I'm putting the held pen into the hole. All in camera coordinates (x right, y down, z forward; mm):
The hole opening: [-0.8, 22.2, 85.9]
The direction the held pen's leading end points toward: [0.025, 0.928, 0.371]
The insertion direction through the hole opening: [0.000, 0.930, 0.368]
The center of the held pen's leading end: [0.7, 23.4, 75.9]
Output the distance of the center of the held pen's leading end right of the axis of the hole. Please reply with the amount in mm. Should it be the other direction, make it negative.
1.5

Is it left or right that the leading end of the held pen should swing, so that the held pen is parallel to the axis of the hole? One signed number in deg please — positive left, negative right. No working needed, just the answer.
1

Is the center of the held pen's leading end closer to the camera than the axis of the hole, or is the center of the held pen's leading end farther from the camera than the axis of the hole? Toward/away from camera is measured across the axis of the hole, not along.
Closer
